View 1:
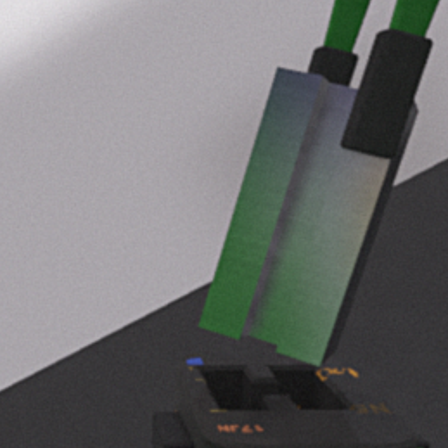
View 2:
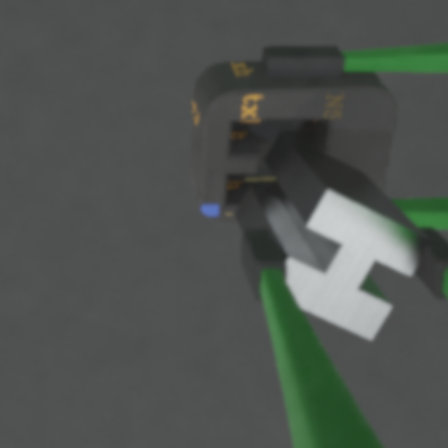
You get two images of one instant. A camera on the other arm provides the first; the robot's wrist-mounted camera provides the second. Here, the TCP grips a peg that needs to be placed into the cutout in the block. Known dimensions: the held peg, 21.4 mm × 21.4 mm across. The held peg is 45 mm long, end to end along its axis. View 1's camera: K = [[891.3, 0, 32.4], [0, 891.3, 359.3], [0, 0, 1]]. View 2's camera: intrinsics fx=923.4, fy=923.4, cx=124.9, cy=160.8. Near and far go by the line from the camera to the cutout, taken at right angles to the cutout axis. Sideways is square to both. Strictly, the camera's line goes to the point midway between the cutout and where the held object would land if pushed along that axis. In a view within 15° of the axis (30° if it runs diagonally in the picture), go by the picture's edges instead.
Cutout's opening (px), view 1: [271, 386]
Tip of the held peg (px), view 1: [269, 339]
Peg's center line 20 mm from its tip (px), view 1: [304, 231]
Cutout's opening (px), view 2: [277, 164]
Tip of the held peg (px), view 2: [298, 193]
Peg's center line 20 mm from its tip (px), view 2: [318, 222]
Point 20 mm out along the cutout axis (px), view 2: [298, 211]
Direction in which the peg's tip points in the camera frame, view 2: [-0.03, -0.26, 0.96]
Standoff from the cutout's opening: 1.01 cm
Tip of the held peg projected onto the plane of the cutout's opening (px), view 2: [287, 170]
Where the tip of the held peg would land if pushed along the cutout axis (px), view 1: [265, 391]

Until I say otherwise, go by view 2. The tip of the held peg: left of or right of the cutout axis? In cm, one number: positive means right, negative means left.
0.16

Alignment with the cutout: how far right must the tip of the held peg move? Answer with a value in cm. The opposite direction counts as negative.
-0.16

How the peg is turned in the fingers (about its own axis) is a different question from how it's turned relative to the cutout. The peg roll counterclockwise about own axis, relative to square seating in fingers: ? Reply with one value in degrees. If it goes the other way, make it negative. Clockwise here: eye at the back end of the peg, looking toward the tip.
-26

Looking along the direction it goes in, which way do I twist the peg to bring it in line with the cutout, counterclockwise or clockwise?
Twist it 26° counterclockwise.

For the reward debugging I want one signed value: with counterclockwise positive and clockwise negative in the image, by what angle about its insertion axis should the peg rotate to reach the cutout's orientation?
26°

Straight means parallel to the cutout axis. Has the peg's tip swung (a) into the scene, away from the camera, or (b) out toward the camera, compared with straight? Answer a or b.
a

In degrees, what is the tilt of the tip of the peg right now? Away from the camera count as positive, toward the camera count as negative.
+15°

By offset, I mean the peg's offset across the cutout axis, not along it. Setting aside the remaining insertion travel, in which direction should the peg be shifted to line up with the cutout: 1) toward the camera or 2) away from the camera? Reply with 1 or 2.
1

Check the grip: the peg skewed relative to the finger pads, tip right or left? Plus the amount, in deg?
0°
